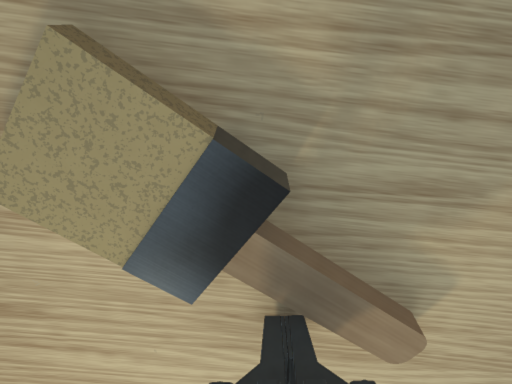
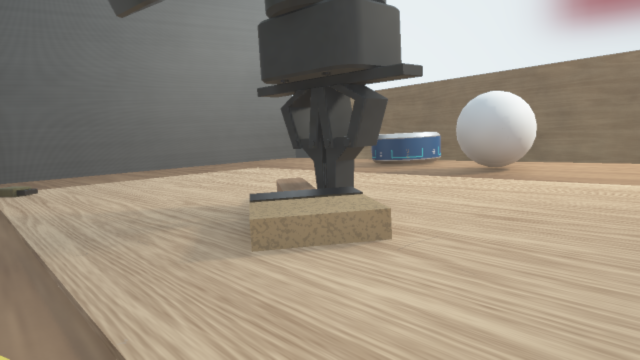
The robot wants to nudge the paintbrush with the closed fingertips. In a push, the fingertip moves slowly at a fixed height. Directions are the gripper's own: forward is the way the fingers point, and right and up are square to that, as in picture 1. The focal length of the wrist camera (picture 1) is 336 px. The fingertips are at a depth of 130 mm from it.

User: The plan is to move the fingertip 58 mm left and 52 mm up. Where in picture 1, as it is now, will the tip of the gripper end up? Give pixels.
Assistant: (104, 218)

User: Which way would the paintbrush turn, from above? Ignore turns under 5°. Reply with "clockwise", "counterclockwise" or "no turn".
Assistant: clockwise

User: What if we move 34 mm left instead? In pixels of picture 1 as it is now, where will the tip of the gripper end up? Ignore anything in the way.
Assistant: (195, 332)

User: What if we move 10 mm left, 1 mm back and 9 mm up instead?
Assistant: (256, 315)
